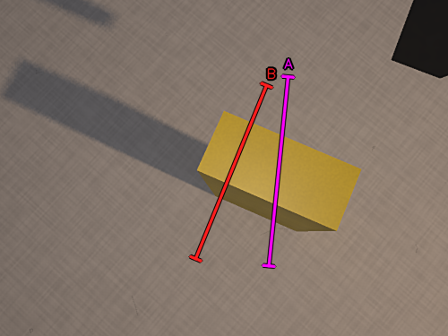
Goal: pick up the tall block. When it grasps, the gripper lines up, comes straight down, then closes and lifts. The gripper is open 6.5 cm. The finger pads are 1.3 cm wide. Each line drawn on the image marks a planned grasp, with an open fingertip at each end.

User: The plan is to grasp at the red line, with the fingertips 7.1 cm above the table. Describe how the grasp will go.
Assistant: It's held firmly, and lifts cleanly.
